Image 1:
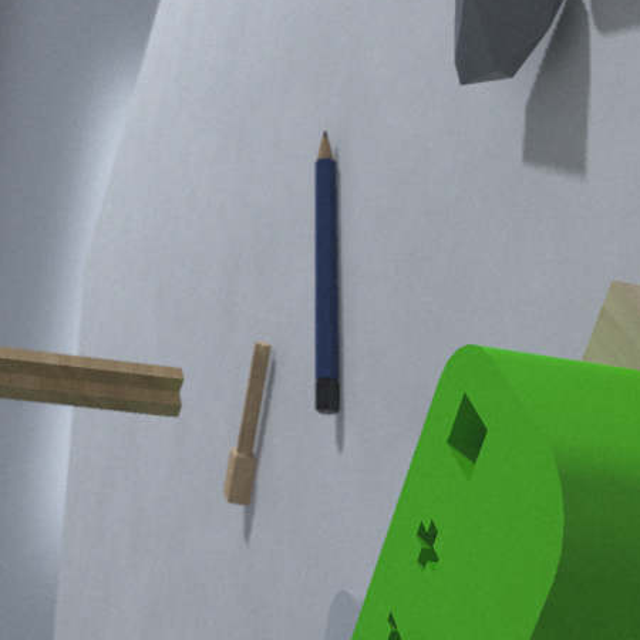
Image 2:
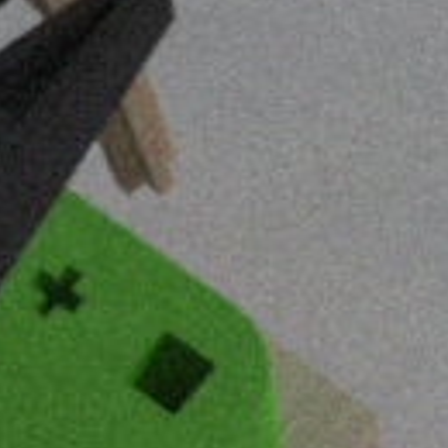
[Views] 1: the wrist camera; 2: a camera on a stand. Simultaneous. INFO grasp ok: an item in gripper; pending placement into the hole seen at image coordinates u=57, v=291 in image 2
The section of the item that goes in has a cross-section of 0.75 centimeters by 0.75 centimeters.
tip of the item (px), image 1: [176, 392]
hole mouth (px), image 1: [427, 546]
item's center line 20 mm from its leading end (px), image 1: [42, 377]
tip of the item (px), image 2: [146, 170]
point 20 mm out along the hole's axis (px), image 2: [34, 225]
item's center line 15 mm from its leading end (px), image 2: [126, 119]
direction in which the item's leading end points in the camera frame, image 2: [0.01, 0.43, 0.90]
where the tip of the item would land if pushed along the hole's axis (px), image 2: [179, 308]
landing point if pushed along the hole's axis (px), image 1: [438, 430]
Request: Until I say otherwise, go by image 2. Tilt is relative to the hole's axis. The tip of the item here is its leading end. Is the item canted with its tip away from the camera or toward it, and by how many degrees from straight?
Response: Tip away from the camera, 3.8°
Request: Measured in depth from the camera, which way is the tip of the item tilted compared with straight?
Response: Away from the camera
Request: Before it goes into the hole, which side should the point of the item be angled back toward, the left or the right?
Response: It should be angled back toward the left.
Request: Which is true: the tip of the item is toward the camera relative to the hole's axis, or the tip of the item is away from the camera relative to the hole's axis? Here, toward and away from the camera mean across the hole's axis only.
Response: toward
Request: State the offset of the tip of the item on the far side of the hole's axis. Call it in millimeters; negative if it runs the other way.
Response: -8
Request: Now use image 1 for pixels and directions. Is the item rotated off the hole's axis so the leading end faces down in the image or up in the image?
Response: up
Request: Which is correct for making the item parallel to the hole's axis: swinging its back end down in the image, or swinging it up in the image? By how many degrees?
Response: up, 1.9 deg
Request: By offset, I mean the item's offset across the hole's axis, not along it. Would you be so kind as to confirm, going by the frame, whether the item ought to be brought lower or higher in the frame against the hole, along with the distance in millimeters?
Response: Lower, 16 mm
